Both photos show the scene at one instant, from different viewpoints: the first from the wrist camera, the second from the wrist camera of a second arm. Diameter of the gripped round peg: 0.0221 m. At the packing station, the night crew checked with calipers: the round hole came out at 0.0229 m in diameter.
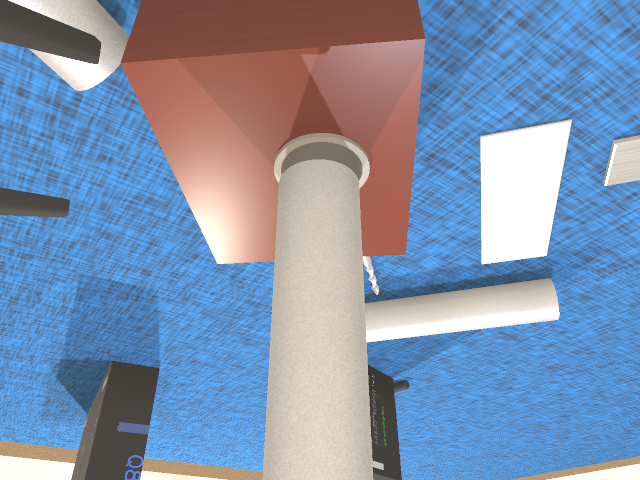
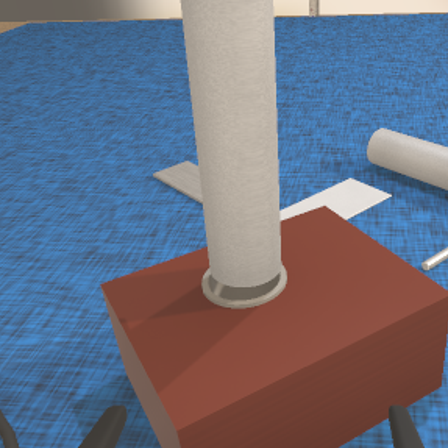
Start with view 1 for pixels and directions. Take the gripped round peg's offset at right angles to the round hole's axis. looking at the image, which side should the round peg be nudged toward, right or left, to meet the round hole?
right
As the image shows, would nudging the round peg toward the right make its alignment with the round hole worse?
No
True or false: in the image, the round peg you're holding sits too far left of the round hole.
True
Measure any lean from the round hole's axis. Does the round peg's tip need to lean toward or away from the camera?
It needs to lean away from the camera.
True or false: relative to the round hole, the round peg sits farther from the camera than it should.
True
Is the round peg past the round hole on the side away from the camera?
Yes
